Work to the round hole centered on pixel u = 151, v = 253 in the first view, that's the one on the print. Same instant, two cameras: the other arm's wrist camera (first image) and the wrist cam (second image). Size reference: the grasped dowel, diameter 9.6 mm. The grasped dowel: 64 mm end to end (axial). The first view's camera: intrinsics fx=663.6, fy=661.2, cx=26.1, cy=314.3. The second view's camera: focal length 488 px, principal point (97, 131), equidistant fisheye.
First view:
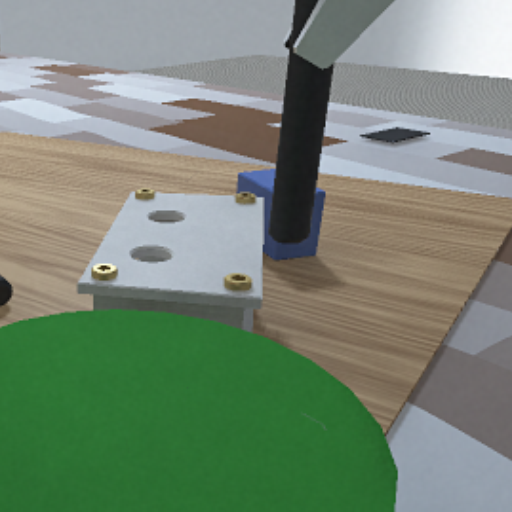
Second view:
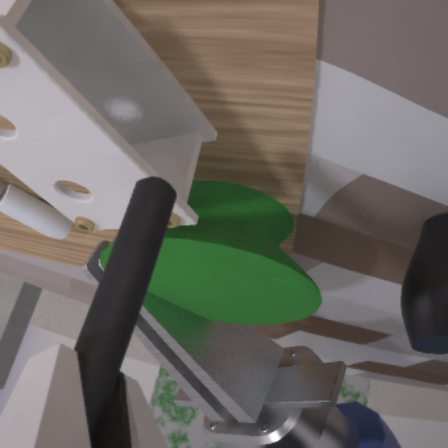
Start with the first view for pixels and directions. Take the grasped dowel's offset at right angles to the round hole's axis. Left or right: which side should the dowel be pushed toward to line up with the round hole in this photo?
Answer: left
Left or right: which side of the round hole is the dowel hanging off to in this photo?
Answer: right
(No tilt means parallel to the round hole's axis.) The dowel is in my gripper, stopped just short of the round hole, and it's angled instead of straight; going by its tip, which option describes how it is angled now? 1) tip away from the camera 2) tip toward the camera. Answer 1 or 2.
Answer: 2
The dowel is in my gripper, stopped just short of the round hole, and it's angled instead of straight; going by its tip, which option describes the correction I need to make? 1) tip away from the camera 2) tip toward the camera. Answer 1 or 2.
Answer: 1
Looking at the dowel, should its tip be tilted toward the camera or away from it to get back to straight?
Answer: away
